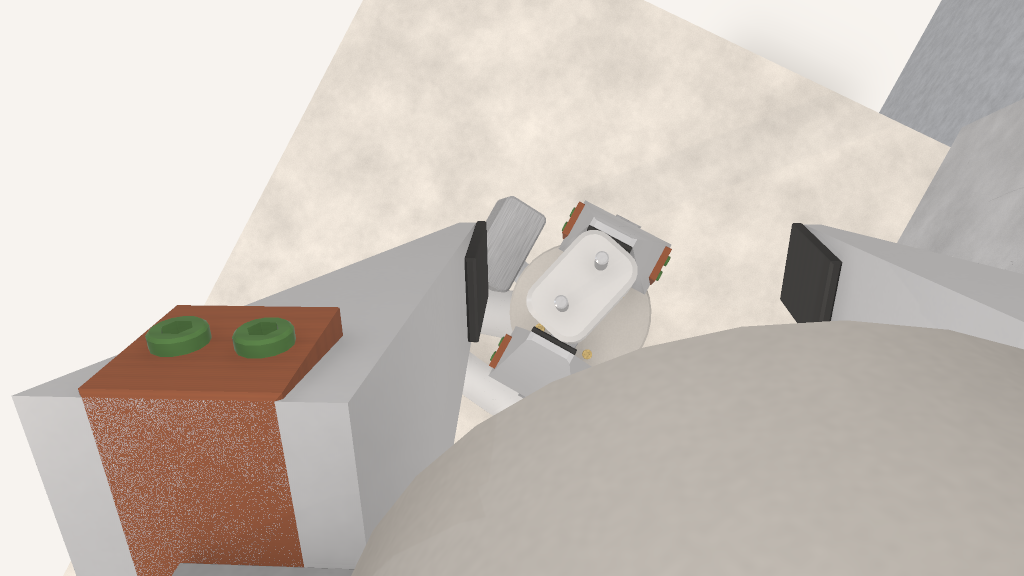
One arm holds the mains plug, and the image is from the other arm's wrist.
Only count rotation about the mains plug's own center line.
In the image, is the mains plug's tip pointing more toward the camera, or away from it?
toward
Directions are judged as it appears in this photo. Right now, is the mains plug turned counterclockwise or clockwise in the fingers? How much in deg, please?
clockwise, 14 deg
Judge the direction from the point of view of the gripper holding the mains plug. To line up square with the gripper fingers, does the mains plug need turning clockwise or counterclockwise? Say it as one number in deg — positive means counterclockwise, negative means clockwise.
-14
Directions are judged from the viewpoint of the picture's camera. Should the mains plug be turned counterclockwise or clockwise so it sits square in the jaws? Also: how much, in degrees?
counterclockwise, 14 deg
